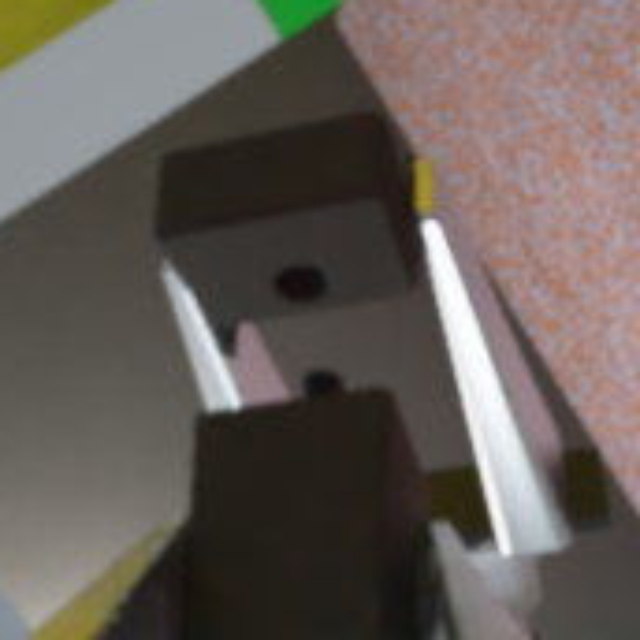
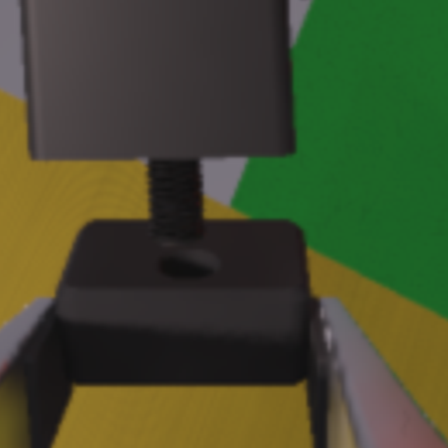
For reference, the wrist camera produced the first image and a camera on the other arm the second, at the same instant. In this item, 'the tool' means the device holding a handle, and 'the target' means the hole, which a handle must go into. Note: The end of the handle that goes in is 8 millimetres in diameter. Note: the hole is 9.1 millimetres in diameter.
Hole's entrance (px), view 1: (301, 284)
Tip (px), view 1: (322, 382)
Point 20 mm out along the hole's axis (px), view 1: (301, 384)
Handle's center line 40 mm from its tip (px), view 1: (311, 587)
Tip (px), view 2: (177, 236)
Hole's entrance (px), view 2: (188, 263)
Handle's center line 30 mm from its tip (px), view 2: (166, 18)
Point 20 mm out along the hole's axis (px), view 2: (184, 145)
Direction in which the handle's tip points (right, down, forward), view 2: [0.02, 0.92, 0.38]
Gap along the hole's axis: 11.5 mm
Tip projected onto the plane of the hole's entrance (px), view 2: (180, 305)
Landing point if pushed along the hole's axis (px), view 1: (321, 329)

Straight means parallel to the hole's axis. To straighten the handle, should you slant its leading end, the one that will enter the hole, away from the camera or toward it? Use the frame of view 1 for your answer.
toward

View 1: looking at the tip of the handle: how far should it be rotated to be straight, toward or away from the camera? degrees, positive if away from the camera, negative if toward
-5°

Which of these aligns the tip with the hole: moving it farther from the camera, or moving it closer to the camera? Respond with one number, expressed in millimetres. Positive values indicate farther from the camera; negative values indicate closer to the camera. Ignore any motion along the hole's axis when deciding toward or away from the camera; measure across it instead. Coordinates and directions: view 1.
-12.4

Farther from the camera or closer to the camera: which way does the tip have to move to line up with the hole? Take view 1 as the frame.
Closer

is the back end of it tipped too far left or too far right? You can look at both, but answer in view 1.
left

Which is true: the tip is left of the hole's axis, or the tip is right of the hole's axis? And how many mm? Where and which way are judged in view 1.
Right, 3.4 mm

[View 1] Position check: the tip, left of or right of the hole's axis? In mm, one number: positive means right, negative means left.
3.4

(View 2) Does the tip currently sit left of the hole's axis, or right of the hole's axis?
Left

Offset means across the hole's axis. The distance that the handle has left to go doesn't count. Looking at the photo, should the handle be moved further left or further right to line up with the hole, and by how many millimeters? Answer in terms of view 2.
Further right, 1.4 mm
